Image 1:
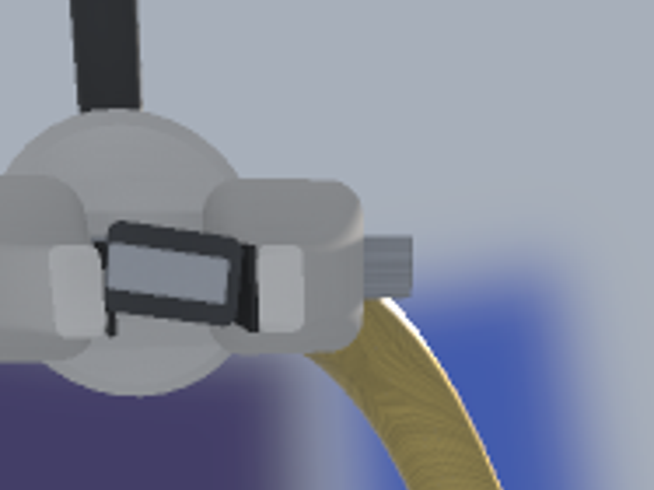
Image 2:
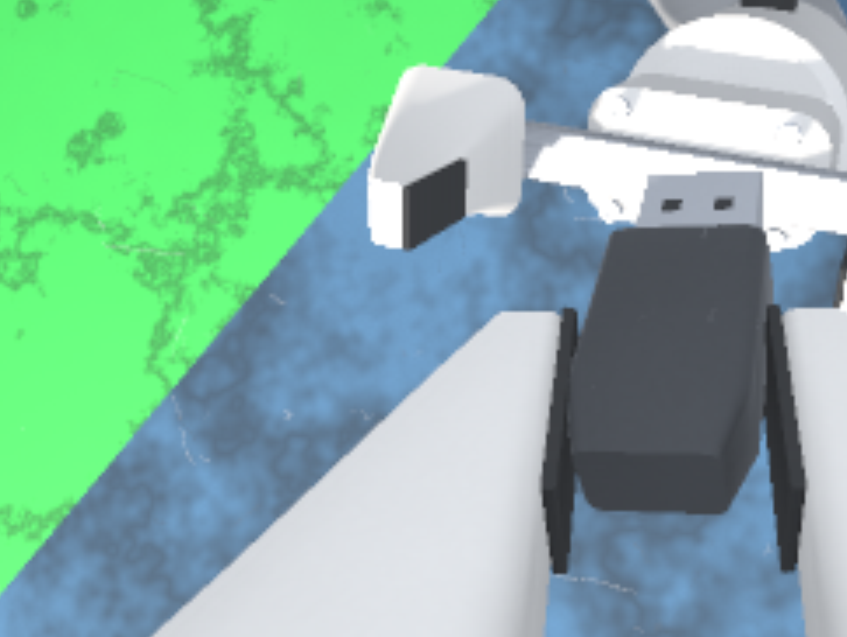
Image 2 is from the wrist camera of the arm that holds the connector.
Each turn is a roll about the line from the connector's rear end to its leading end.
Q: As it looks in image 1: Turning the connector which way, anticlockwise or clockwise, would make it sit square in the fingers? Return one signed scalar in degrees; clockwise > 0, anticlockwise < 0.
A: -8
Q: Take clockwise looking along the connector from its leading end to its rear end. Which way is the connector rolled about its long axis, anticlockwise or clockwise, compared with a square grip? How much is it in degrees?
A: Clockwise, 8 deg
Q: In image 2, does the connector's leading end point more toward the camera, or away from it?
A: Away
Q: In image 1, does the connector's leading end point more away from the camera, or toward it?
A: Toward
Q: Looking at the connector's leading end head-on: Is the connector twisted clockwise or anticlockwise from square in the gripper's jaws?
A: Clockwise
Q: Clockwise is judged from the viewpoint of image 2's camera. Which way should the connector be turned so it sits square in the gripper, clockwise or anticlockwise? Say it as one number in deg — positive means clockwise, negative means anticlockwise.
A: 8
